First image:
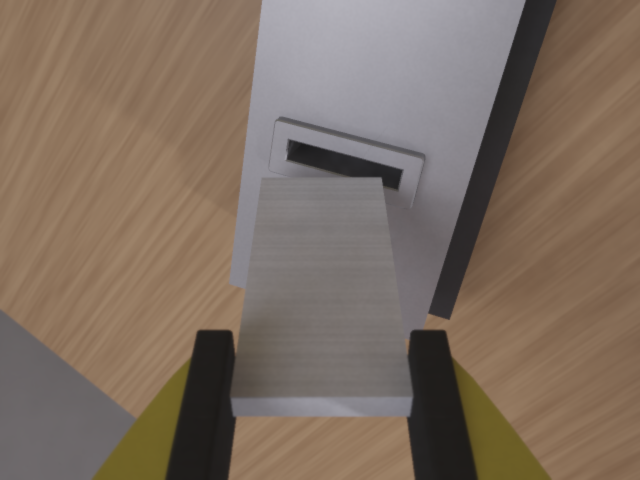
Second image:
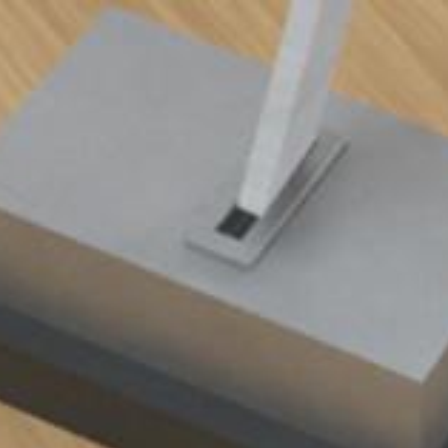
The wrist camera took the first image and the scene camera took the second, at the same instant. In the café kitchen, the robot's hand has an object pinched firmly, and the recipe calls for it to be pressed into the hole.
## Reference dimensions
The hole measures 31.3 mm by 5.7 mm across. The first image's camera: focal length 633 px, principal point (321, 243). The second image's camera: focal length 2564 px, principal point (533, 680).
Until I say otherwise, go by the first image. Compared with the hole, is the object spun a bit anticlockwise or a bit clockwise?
anticlockwise
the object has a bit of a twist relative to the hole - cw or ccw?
ccw
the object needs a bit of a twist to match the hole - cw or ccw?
cw
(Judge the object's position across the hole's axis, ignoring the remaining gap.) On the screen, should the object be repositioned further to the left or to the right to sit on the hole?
It should be repositioned further to the right.
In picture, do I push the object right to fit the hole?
Yes
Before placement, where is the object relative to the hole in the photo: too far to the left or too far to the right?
It's too far to the left.
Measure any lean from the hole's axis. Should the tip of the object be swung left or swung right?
It should be swung right.
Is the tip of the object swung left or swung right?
It's swung left.
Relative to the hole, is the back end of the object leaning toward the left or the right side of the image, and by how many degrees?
Toward the right side, 15.5 degrees
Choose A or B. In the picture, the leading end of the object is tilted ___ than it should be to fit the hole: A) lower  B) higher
B
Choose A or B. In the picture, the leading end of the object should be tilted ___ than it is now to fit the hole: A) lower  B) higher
A
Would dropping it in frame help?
No
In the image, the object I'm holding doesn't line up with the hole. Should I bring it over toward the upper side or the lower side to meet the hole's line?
upper
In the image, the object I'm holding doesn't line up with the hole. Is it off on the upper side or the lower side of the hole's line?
lower
